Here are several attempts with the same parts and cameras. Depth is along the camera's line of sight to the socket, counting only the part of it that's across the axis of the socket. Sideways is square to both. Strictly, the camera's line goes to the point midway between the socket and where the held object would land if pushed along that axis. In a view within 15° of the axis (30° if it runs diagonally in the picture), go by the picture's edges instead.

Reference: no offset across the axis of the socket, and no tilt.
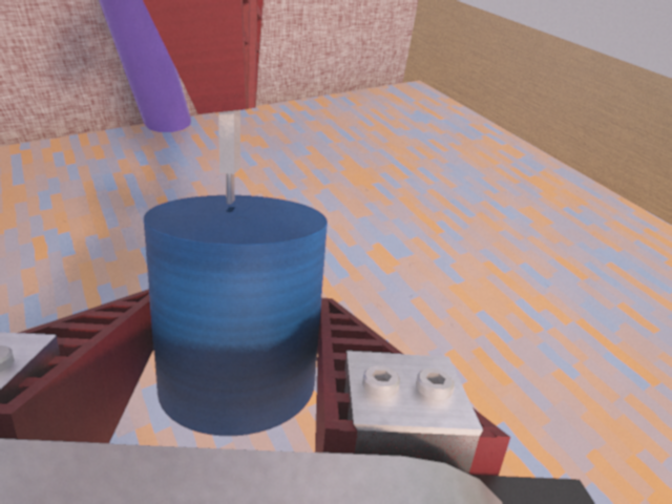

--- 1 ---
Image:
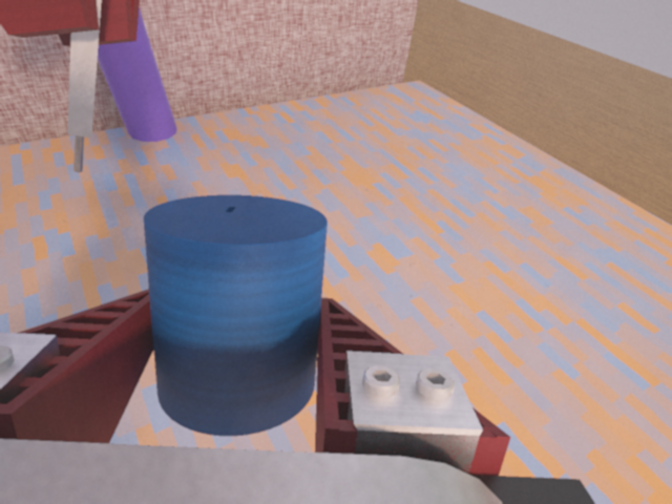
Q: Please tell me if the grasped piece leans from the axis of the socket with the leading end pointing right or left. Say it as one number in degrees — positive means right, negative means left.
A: -11
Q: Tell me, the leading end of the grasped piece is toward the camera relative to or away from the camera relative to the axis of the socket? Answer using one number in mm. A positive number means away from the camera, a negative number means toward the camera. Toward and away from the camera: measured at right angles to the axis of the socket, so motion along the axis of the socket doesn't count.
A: -17.4

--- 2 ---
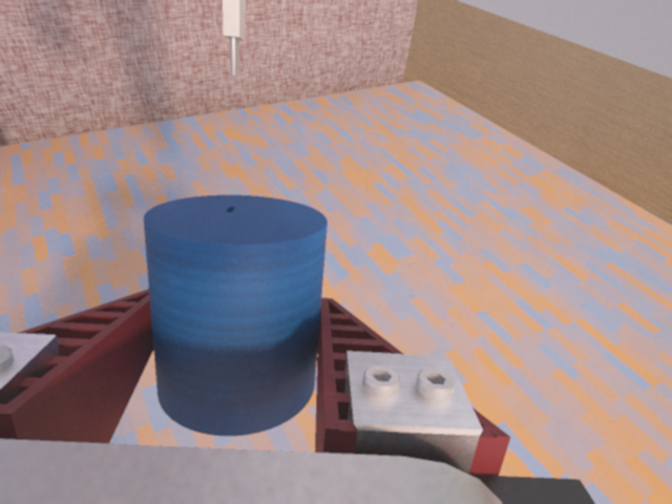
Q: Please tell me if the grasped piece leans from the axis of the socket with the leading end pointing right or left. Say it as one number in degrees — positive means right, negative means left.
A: 0
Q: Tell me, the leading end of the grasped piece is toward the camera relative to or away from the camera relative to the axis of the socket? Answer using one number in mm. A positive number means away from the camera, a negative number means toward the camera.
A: -0.5

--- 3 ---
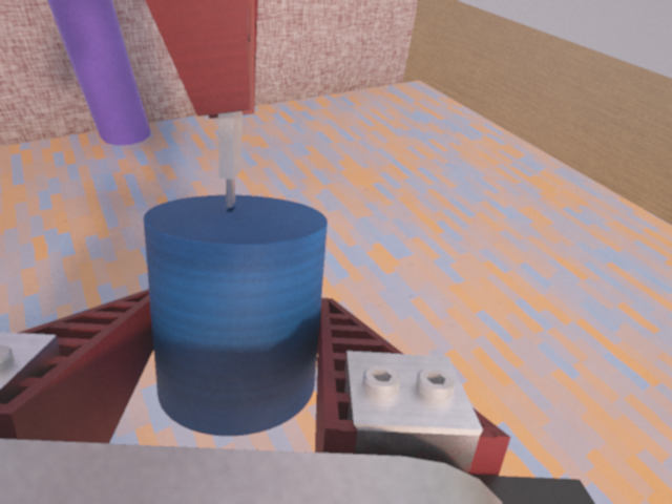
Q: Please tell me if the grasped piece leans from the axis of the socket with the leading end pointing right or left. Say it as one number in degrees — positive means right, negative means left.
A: 0
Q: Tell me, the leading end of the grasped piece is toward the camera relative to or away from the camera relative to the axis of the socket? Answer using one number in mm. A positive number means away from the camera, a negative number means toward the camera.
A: 0.1

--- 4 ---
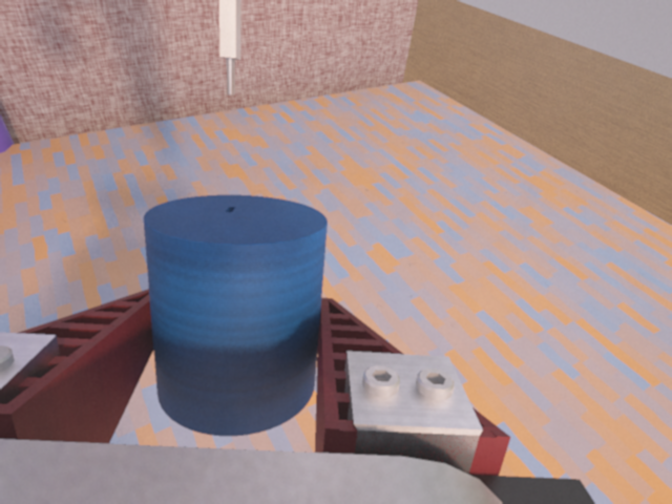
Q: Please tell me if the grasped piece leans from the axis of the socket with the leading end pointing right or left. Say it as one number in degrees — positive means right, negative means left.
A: 0
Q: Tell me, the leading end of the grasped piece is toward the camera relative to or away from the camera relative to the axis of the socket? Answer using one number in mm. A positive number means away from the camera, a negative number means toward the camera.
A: 1.2

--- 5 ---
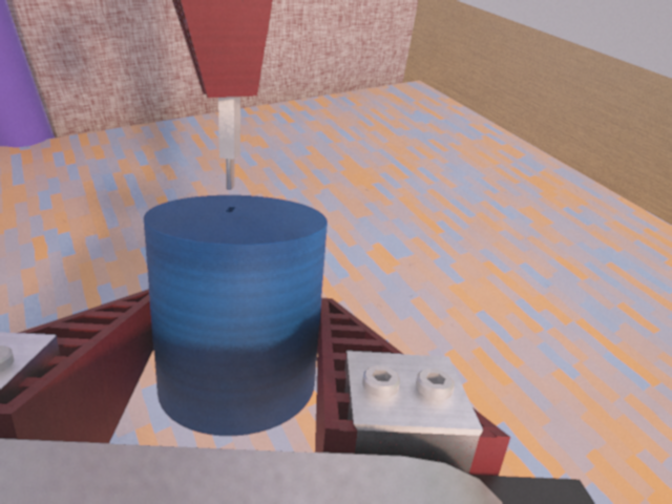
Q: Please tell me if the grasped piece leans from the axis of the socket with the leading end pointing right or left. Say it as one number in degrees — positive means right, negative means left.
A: 0

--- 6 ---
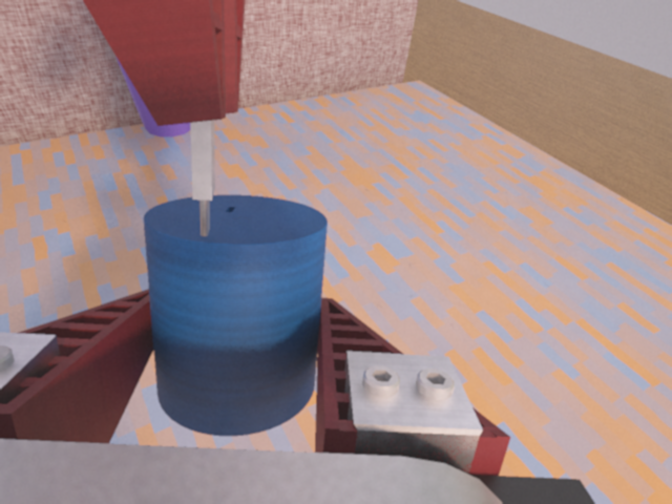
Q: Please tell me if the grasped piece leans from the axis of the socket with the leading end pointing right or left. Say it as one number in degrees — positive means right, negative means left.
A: 0
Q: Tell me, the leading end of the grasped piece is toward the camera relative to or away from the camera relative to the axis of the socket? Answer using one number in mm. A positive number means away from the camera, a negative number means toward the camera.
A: -21.4

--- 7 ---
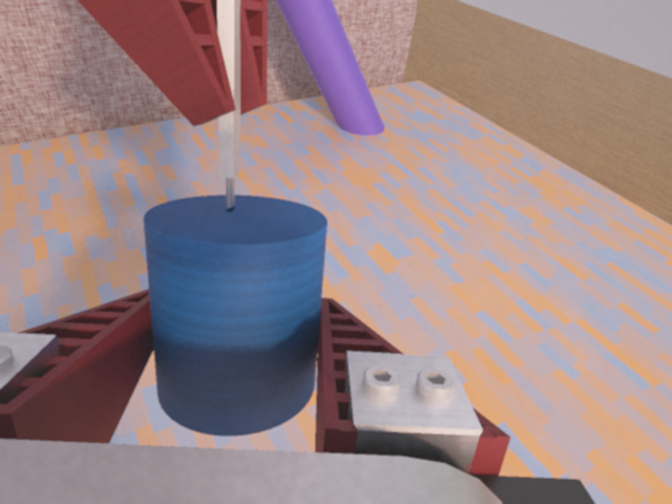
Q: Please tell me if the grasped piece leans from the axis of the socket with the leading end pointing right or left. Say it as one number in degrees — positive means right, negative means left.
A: 0
